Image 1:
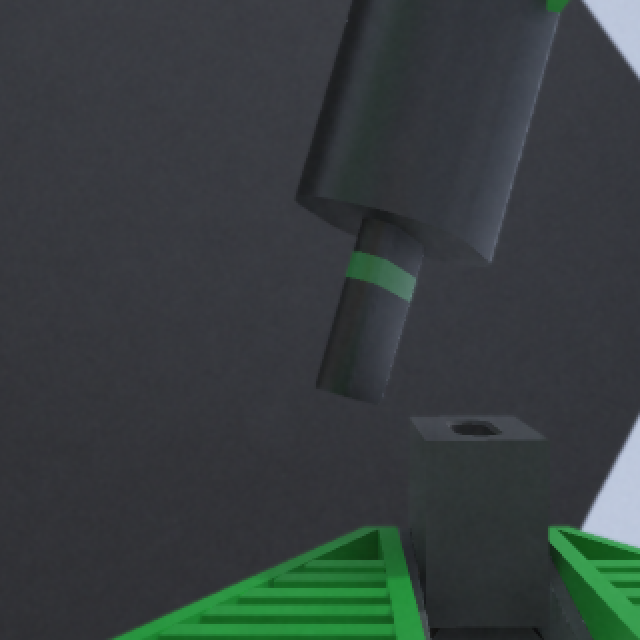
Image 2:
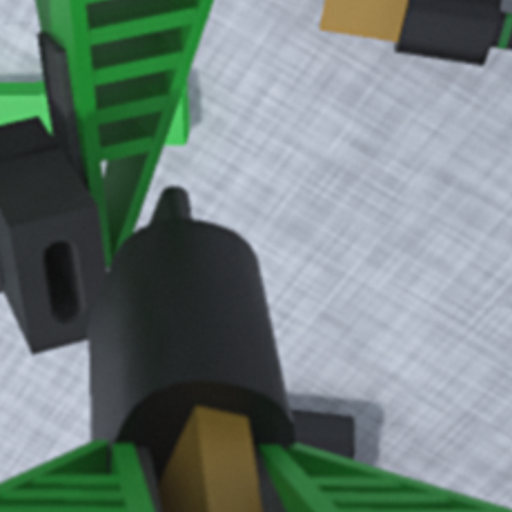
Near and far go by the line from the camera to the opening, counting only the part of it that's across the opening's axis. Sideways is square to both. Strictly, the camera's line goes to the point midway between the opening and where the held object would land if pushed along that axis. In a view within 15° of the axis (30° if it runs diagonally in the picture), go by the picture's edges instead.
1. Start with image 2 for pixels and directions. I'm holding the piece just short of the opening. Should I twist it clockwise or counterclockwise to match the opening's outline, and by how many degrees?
Counterclockwise, 23 degrees.
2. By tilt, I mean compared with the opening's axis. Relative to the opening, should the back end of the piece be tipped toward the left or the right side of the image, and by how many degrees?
Toward the right side, 17 degrees
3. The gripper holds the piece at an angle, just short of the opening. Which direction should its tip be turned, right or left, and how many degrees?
Left, 17 degrees
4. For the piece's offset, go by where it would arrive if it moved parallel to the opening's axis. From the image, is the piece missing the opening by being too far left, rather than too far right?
No
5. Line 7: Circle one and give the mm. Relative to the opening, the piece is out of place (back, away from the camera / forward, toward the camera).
Forward, toward the camera, 1.7 mm
